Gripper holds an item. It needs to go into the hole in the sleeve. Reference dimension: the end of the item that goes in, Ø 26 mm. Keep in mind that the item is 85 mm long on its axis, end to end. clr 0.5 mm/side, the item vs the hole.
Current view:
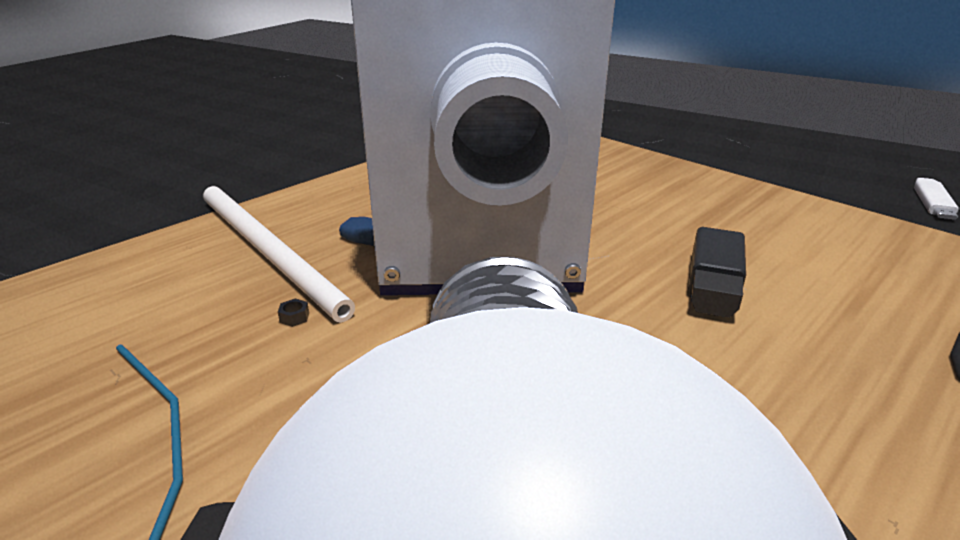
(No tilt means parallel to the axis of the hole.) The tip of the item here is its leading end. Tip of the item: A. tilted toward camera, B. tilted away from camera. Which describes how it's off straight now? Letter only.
B

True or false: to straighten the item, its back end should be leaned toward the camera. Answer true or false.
false

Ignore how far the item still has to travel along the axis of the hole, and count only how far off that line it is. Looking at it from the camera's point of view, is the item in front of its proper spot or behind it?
behind

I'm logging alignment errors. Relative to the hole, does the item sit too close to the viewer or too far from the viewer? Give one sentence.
It sits too far from the viewer.

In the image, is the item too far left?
Yes
